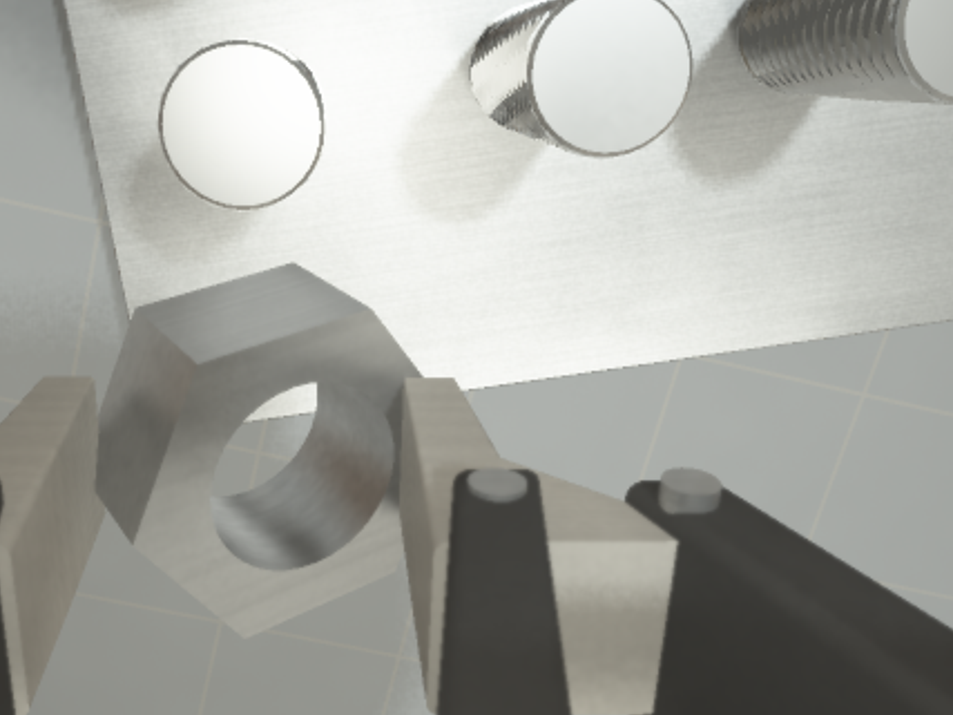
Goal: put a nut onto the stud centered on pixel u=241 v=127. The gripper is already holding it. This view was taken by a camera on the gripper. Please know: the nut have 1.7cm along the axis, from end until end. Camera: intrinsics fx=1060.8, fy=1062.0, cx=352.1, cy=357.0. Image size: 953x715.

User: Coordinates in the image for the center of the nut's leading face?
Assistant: (236, 413)
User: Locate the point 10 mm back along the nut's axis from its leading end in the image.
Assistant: (275, 450)
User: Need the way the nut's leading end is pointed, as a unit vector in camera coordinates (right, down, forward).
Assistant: [-0.50, -0.34, 0.79]
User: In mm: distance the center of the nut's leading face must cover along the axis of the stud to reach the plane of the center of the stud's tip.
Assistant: Hard to tell from nearly end-on: about 8 to 22 mm. A look from the side would help.
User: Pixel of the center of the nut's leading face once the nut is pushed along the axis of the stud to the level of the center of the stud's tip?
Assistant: (242, 387)
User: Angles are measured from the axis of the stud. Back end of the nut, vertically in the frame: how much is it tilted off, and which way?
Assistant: 7°, down
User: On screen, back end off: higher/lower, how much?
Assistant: Lower, 7°
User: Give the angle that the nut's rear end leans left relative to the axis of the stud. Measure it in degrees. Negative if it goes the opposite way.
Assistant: -28
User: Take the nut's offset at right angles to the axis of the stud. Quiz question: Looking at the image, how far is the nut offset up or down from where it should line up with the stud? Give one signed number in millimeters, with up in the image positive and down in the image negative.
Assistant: -31 mm
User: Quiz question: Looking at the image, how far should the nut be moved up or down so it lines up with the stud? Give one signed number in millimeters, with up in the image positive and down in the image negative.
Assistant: +31 mm
